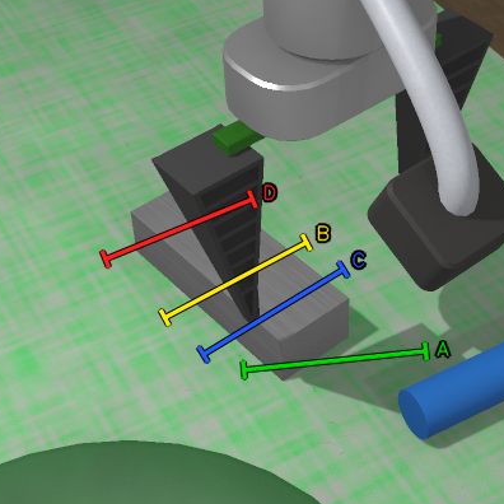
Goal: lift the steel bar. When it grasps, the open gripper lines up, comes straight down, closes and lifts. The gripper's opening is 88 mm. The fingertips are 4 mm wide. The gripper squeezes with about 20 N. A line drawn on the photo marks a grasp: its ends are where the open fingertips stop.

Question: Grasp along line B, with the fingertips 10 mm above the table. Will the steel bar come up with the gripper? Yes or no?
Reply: Yes
